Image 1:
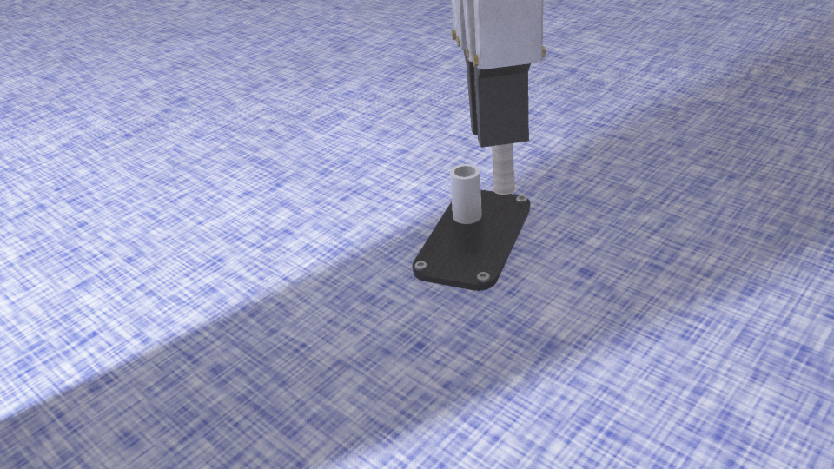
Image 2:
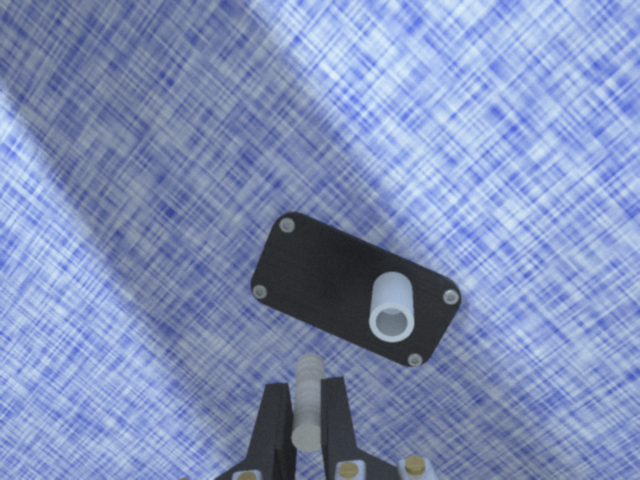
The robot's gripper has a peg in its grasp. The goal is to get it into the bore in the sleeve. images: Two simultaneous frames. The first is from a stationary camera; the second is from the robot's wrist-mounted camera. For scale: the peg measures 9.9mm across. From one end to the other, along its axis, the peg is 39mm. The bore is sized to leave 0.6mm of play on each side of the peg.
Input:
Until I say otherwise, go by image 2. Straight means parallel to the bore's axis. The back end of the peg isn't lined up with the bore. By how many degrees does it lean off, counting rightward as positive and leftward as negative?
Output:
+8°

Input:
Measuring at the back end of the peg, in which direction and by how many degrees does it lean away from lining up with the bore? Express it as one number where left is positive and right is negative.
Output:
-8°

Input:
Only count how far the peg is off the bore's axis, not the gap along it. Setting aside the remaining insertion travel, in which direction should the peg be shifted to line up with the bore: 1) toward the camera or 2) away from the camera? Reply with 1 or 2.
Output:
1

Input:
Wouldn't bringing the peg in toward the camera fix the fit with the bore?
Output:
Yes

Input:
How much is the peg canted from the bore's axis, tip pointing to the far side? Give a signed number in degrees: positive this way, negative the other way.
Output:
2

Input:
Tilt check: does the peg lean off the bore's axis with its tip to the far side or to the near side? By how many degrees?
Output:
2° to the far side

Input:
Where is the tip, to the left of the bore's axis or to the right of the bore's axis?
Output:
Left
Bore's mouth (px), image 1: (464, 171)
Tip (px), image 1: (504, 190)
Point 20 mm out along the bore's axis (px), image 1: (463, 136)
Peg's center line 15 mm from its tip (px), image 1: (503, 161)
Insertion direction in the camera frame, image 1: [0.08, 0.81, 0.58]
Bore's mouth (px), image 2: (391, 322)
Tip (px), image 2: (310, 365)
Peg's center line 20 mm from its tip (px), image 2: (309, 398)
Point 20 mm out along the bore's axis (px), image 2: (390, 352)
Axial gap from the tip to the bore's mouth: 4 mm
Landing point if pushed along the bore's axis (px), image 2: (312, 358)
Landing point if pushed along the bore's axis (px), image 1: (504, 198)

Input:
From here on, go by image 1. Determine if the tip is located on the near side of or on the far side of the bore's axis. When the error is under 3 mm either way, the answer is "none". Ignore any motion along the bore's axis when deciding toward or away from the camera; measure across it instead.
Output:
Near side

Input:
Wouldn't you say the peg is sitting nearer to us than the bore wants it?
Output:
Yes

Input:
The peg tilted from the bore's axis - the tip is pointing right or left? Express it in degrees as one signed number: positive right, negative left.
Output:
1
